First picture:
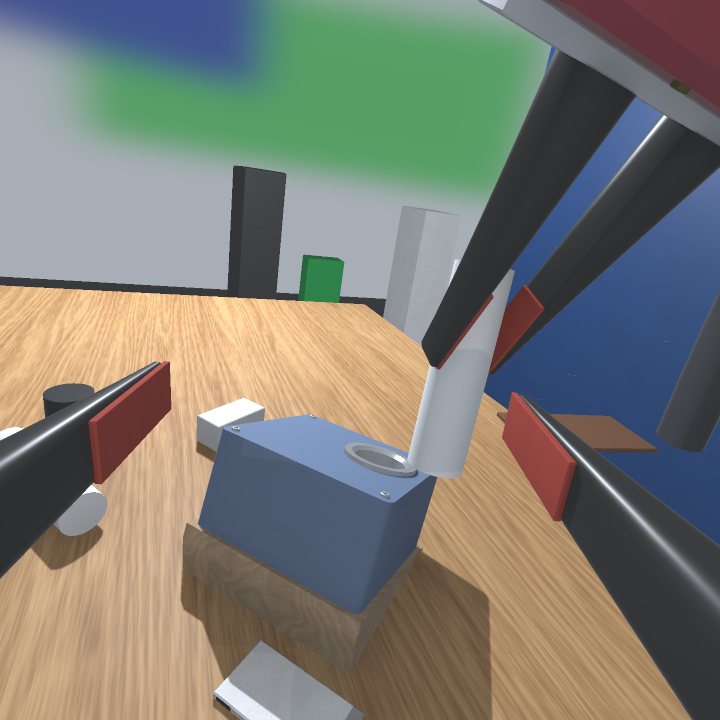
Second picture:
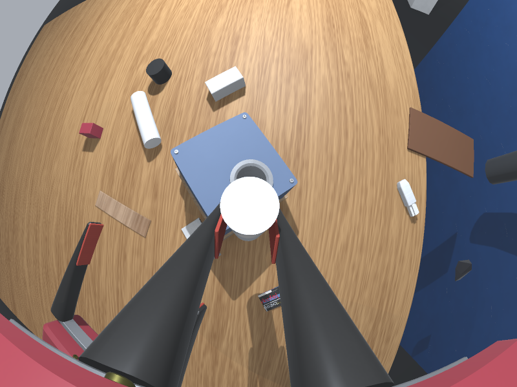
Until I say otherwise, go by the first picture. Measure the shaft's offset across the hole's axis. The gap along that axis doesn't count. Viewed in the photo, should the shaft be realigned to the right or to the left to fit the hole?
Left
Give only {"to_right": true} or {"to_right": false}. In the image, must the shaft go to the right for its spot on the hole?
{"to_right": false}
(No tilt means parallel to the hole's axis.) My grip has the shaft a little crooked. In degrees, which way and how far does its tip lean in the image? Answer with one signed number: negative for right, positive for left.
-3.1°
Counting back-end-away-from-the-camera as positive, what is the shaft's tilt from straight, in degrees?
-5.2 degrees
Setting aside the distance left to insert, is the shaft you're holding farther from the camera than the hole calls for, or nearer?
Nearer
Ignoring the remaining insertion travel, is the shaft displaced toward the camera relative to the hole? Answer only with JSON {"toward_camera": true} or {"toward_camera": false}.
{"toward_camera": true}
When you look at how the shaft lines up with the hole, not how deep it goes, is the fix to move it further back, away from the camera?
Yes
